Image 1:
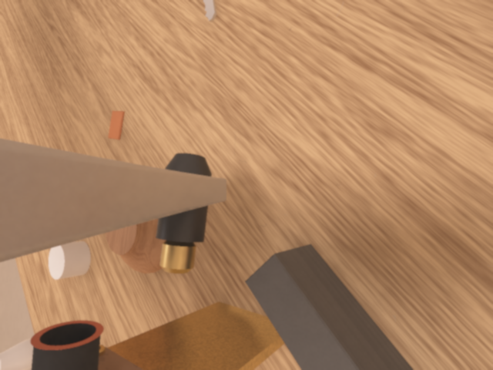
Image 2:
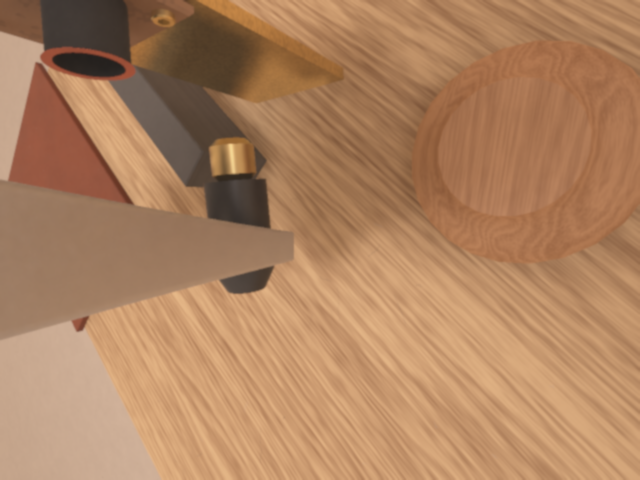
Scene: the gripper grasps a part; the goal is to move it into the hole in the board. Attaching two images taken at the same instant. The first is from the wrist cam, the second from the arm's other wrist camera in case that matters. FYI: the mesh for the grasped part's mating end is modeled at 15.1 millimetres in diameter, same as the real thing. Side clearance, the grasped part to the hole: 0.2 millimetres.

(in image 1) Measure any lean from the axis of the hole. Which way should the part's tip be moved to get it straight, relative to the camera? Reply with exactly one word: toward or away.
away
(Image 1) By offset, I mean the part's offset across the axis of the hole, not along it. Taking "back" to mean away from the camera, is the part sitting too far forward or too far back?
too far back
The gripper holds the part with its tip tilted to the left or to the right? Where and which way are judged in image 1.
The tip is tilted to the left.
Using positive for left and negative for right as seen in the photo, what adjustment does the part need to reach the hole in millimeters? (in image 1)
+36.0 mm
